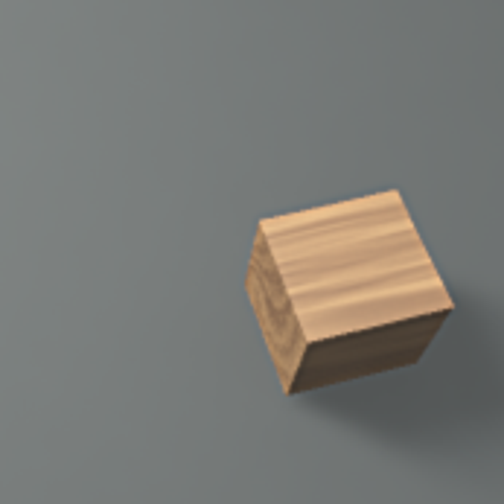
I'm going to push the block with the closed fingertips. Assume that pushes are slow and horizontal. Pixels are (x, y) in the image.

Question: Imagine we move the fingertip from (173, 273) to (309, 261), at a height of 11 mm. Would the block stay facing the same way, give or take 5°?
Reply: No.
